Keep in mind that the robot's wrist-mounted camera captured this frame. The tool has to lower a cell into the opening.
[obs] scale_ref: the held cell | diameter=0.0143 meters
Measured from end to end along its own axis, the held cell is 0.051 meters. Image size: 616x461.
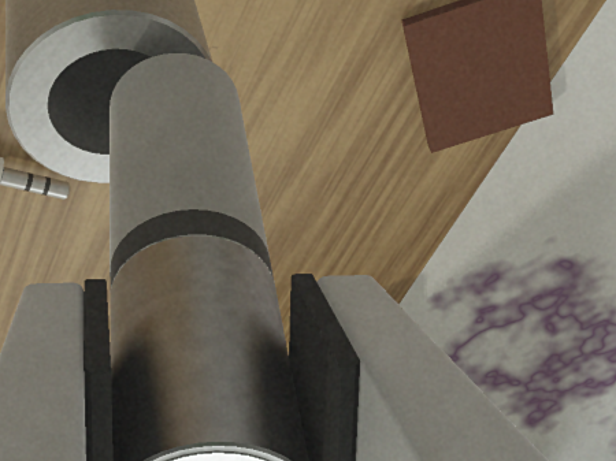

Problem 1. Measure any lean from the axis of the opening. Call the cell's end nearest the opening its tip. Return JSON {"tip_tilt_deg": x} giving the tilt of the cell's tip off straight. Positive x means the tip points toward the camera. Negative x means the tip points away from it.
{"tip_tilt_deg": -3}
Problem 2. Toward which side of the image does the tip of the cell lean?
Right
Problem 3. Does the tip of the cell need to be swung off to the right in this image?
No.
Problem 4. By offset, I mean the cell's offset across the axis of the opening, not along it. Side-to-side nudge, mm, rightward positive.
-6.6 mm
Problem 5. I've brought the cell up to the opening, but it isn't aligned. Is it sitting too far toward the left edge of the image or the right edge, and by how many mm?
The right edge, 6.6 mm
